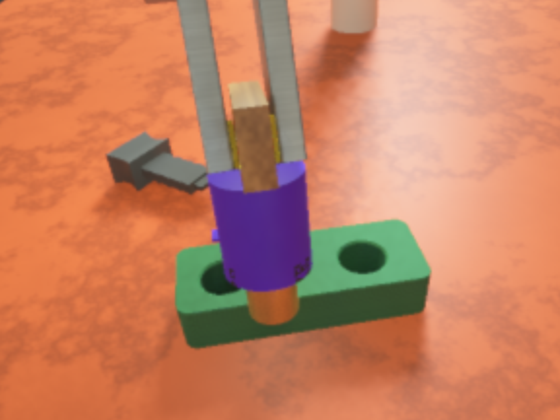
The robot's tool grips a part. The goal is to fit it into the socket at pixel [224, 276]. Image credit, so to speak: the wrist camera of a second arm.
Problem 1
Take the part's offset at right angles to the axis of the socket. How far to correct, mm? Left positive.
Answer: 18.8 mm
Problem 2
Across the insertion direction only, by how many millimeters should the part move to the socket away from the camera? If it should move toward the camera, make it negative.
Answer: +27.9 mm
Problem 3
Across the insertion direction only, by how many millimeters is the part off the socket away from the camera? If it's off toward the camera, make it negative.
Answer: -27.9 mm
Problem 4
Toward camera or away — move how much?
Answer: 27.9 mm away from the camera.
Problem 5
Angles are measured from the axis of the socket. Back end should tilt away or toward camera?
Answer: toward
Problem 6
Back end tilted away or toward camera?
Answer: away
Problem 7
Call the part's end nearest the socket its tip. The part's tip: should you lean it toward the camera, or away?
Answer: away
